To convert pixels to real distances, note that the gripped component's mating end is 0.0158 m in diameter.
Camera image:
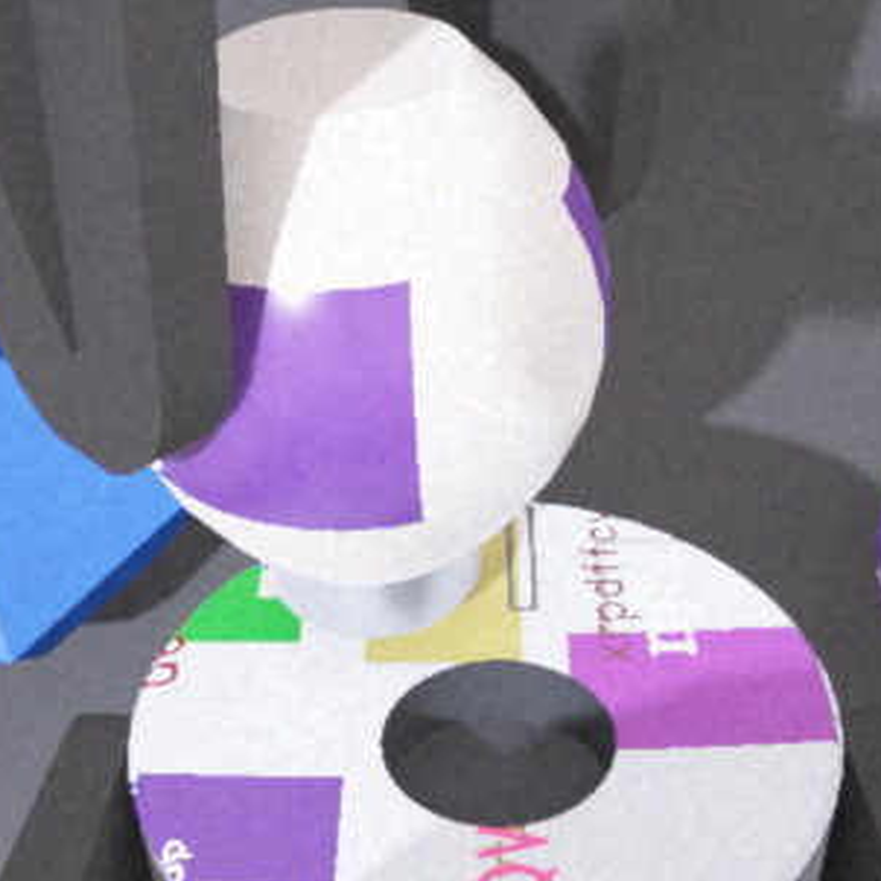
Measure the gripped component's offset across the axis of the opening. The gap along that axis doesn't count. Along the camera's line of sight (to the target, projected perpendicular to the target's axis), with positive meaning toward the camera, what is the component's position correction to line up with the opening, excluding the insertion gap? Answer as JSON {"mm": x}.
{"mm": 16}

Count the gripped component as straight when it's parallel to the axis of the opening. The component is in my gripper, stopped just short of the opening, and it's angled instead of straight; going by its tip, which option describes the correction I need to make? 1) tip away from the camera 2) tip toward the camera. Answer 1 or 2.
2

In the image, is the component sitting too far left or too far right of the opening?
Left
